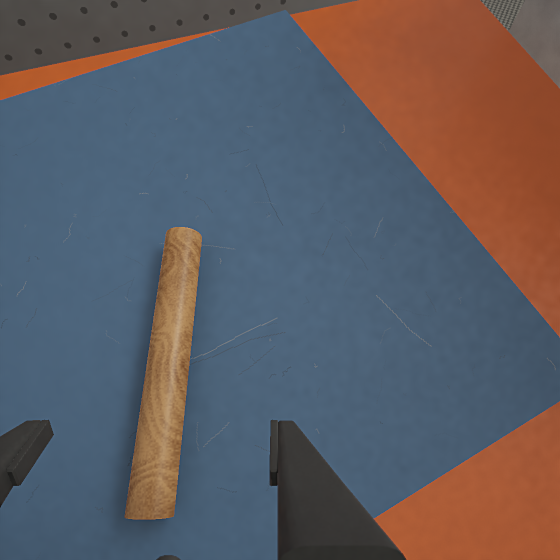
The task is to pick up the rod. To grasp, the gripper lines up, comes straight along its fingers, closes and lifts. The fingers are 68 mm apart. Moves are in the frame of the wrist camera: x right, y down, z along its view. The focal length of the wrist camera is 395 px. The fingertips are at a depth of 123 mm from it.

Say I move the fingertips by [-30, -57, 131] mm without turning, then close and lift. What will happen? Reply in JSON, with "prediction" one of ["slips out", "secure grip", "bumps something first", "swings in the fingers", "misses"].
{"prediction": "slips out"}

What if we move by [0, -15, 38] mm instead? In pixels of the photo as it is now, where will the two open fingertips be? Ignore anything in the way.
[105, 354] and [272, 354]

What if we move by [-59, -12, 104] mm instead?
[54, 339] and [173, 339]

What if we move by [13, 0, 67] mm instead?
[159, 374] and [300, 375]
